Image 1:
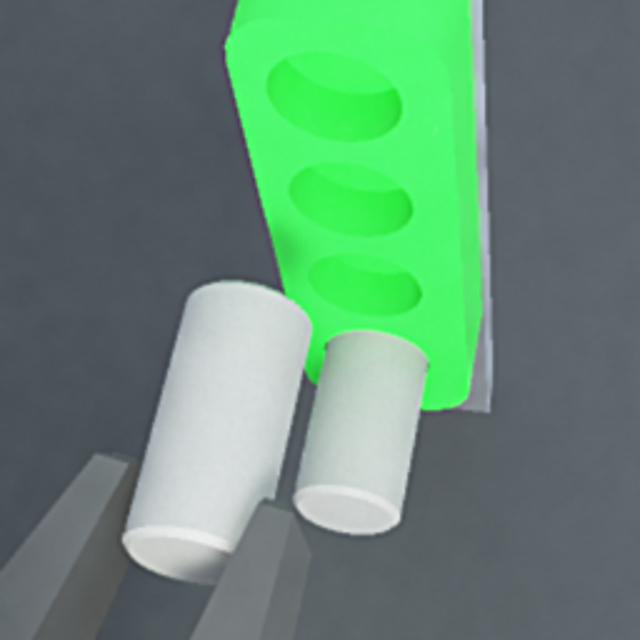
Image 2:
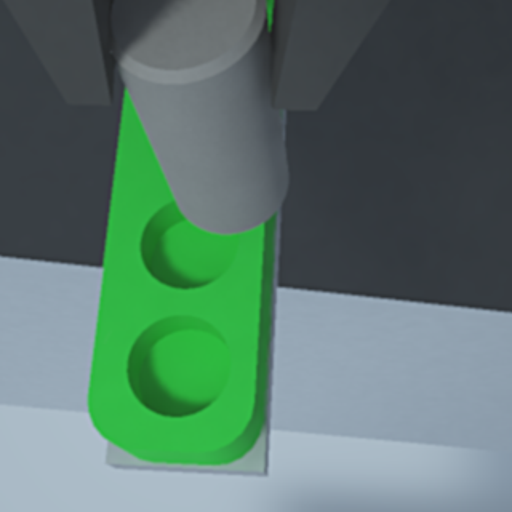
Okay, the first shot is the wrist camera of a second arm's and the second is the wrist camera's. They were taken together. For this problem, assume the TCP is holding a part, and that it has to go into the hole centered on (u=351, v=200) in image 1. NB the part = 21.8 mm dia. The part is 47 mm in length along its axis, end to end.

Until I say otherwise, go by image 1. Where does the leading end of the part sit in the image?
(251, 311)
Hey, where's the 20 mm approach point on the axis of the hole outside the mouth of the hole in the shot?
(330, 295)
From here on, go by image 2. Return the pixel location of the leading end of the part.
(231, 184)
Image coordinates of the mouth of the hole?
(189, 242)
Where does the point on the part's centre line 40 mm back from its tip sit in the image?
(191, 41)
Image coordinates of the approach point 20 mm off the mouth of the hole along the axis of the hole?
(169, 199)
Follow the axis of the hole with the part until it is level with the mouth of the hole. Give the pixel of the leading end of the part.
(247, 240)
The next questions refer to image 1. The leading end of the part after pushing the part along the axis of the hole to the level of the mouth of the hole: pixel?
(280, 194)
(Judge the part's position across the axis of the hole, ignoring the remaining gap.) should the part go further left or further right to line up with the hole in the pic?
further right
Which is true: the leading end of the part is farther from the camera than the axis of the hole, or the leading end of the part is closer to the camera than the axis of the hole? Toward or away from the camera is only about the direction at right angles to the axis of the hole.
farther
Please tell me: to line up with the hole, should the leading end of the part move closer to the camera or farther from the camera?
closer
